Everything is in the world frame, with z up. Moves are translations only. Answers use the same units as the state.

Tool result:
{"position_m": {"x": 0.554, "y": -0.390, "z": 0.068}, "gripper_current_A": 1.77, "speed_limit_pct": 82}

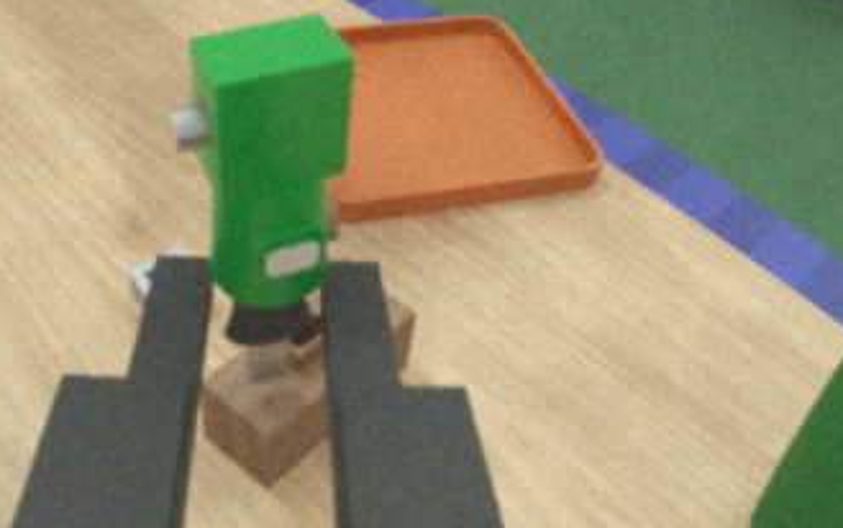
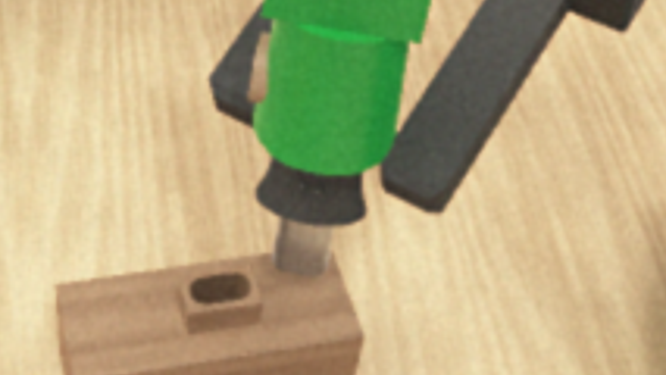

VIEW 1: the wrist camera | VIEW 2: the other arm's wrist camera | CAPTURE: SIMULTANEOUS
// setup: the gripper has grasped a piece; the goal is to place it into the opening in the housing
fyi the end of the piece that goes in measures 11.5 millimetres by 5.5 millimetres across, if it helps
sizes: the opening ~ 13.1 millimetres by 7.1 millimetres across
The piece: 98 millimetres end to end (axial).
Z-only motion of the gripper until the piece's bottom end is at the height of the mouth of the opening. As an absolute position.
{"x": 0.554, "y": -0.390, "z": 0.068}
